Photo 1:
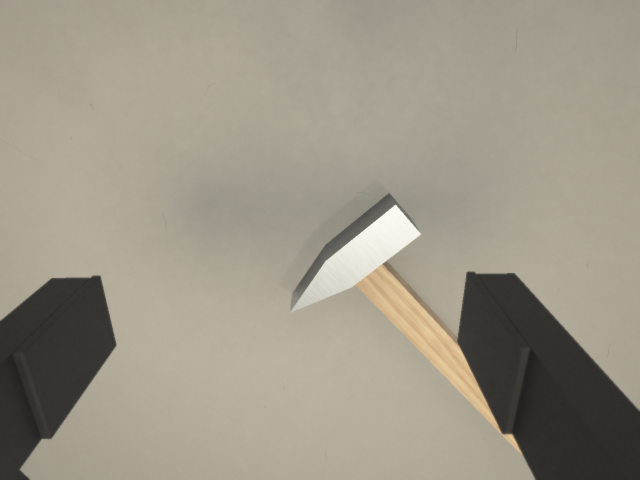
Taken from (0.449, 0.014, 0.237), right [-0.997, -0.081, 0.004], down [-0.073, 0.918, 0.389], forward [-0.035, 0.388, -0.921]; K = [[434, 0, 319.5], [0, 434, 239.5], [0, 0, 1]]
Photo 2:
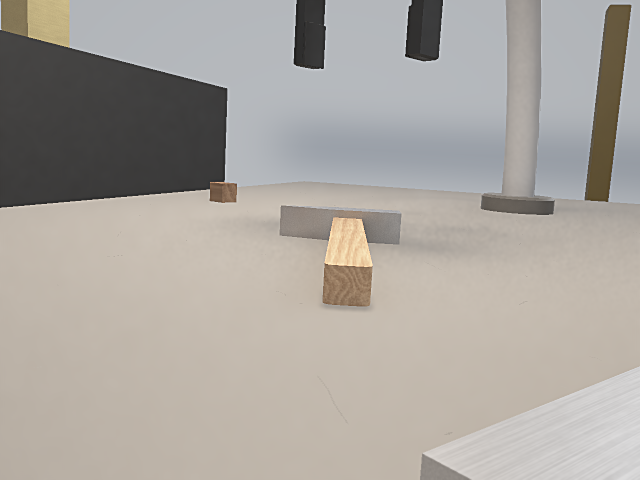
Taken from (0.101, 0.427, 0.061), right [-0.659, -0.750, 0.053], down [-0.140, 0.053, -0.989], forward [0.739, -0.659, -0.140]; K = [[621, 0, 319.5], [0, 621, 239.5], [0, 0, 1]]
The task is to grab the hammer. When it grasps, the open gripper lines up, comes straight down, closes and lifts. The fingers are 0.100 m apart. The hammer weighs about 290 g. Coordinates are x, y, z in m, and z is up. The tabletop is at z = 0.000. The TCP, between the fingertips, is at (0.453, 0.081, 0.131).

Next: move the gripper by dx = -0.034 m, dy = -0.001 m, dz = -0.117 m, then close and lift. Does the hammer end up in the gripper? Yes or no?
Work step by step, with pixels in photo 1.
Open fingertips: (270, 196) and (456, 194)
Their height above the table: 0.014 m
Way in: clear.
The fingers overlap it by 0.008 m from their tips.
They meet a corner or a slope.
That's too steep for friction to hold.
Answer: No
